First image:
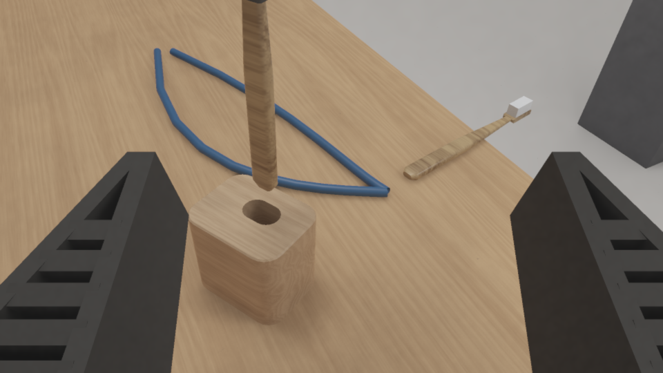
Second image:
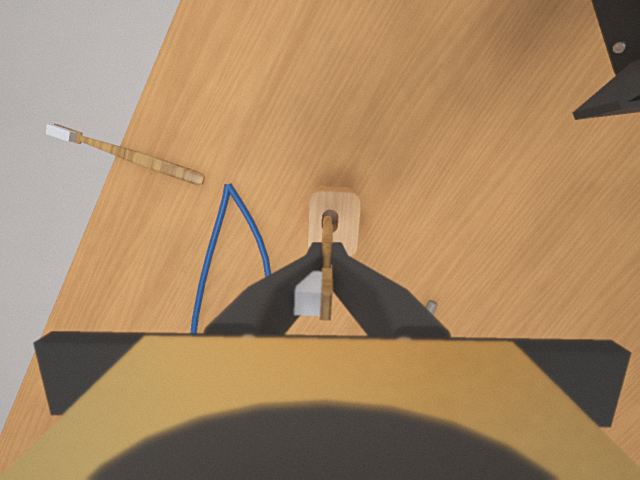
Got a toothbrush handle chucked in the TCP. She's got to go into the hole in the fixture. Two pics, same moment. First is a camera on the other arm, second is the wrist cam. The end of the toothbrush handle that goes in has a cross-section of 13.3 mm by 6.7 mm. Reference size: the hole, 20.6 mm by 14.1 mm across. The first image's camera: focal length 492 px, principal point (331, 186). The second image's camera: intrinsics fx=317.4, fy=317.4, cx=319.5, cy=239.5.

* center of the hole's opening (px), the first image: (261, 211)
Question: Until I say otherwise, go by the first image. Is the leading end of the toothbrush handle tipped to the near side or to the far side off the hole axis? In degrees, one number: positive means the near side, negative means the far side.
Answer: 0
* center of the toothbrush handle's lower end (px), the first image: (265, 186)
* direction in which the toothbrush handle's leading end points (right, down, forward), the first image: [-0.04, 0.75, 0.66]
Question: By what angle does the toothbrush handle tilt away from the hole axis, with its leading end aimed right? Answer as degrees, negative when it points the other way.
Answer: 0
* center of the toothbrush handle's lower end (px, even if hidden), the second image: (327, 223)
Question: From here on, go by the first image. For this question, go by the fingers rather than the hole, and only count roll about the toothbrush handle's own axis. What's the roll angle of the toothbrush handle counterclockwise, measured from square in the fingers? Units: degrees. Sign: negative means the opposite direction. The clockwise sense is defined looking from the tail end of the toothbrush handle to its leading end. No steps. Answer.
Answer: -2
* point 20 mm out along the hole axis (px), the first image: (259, 181)
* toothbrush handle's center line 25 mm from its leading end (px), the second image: (327, 230)
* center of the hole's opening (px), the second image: (329, 221)
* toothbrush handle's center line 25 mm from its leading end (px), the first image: (262, 144)
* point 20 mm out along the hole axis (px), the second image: (330, 226)
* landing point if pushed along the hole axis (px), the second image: (327, 219)
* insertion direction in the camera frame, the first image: [-0.04, 0.75, 0.66]
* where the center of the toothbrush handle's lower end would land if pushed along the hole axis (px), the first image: (267, 210)
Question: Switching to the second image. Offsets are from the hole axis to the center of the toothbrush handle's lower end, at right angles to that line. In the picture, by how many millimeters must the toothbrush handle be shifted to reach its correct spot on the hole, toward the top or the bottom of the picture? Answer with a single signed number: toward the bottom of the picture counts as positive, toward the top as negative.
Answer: +1.8 mm
